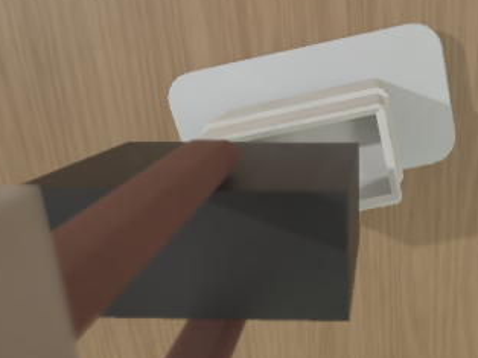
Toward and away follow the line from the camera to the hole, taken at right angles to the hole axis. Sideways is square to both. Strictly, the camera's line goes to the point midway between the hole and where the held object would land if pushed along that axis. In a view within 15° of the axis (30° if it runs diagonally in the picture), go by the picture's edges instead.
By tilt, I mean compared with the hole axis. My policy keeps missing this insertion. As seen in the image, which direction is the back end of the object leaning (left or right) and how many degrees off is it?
Left, 2 degrees
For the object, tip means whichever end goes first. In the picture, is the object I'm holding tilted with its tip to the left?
No
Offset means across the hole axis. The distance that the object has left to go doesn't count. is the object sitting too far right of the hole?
no
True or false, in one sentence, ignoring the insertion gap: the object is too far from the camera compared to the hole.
False, it is not too far from the camera.
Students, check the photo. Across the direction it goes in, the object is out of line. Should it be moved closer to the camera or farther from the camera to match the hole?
Farther
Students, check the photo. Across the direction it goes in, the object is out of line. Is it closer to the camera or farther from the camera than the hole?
Closer
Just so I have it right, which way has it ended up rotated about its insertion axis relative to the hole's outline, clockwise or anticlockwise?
Clockwise
